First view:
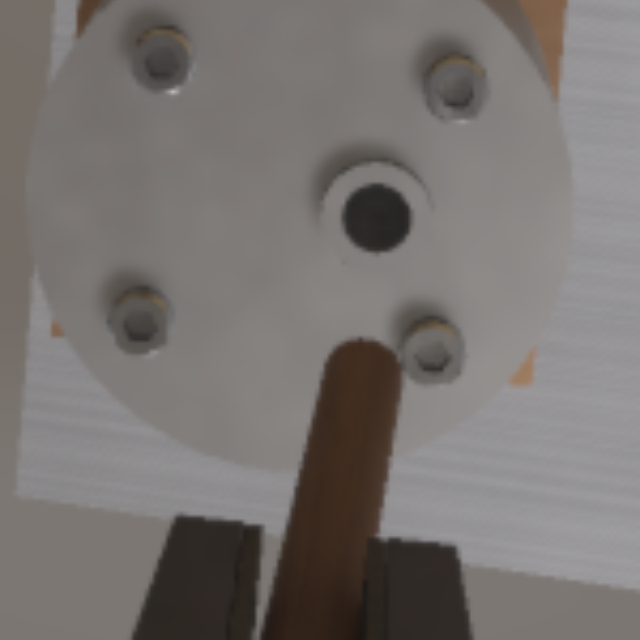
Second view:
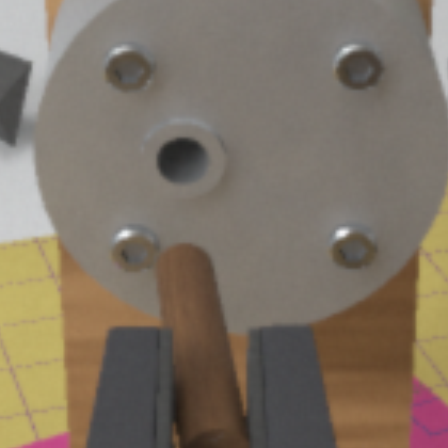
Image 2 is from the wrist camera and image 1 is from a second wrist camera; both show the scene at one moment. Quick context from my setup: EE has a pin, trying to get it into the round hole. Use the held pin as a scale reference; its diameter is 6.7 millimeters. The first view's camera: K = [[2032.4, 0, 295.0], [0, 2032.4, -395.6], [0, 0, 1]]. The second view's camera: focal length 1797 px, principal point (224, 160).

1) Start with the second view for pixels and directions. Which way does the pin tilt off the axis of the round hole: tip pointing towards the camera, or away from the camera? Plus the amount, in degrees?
away, 8°
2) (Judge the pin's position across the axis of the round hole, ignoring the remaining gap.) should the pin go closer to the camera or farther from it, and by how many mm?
farther from the camera, 2 mm
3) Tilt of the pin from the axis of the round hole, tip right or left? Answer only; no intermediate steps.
left
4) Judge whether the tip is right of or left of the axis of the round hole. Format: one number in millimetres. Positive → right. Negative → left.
0
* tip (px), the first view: (363, 375)
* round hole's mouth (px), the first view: (376, 218)
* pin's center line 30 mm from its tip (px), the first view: (317, 604)
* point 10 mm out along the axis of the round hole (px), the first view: (375, 254)
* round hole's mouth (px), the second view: (182, 161)
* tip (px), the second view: (184, 270)
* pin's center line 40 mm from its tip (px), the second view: (213, 437)
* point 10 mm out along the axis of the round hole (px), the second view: (182, 197)
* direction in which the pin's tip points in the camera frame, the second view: [-0.09, -0.33, 0.94]
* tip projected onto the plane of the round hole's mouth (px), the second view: (186, 144)
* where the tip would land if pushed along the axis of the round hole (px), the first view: (370, 241)
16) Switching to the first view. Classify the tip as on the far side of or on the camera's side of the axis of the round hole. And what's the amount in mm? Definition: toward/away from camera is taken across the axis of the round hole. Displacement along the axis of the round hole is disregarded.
far side, 2 mm
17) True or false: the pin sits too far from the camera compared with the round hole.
True
